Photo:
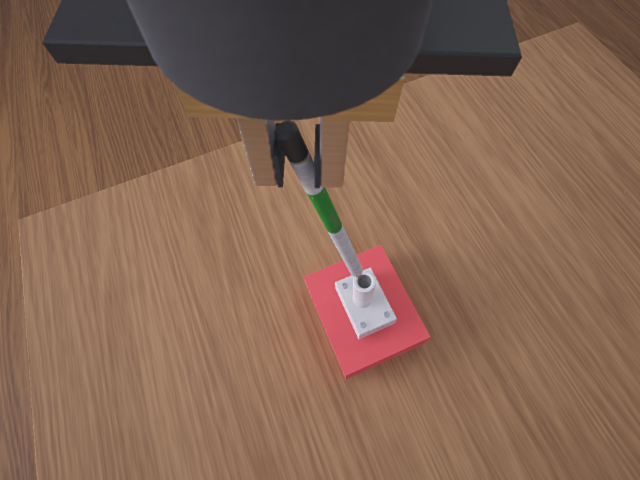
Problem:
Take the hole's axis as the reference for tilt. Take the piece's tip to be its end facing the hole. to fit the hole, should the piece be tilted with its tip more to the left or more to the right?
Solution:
left

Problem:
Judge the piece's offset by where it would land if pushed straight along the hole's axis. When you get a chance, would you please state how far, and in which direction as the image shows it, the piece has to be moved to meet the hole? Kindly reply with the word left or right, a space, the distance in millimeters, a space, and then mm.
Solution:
right 2.6 mm

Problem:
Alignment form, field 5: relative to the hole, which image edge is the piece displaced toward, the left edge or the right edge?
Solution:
Left edge

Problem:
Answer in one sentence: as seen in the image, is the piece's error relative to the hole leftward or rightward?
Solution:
Its error is leftward.
